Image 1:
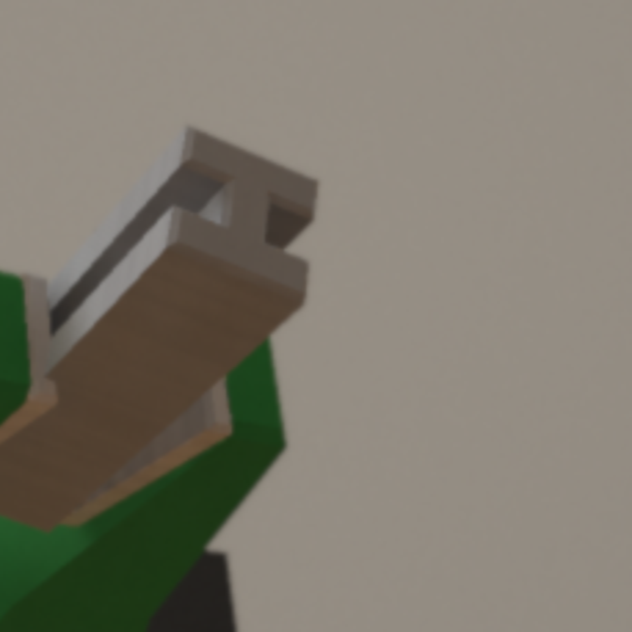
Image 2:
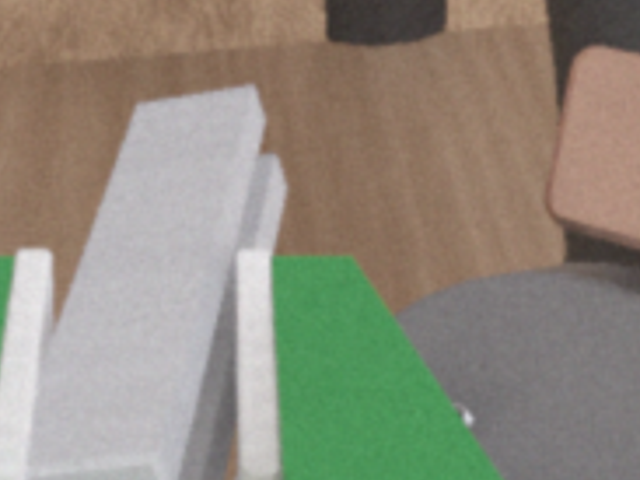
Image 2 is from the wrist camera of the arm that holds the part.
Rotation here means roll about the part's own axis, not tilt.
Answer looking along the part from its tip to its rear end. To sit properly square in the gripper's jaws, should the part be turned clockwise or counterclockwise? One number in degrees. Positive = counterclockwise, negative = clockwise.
16
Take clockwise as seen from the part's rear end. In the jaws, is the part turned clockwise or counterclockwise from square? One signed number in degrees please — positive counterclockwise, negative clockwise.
16
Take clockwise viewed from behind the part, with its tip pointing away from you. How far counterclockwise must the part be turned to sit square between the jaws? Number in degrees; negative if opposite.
-16
